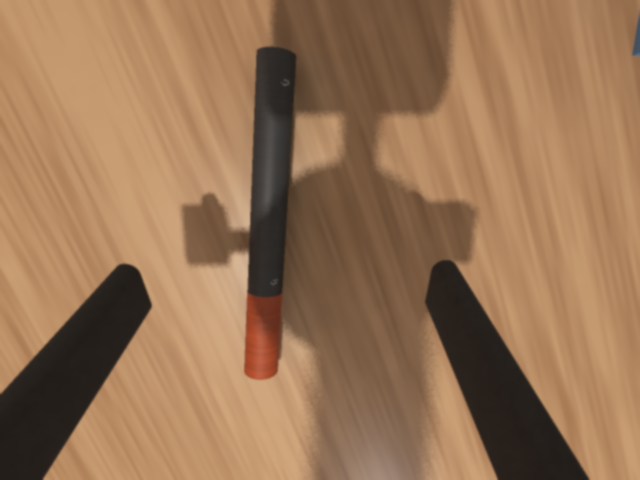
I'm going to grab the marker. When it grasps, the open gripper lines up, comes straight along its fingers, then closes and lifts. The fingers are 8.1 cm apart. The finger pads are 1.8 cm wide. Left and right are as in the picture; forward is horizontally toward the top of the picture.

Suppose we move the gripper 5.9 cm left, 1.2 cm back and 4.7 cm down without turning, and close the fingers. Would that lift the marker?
No

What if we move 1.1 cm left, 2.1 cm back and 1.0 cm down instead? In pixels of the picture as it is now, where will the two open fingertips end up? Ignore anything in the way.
(136, 337) and (379, 334)

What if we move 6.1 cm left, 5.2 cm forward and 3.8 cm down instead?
(24, 120) and (240, 117)

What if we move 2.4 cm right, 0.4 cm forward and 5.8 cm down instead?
(263, 237) and (439, 235)

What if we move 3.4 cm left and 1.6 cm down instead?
(69, 271) and (309, 269)
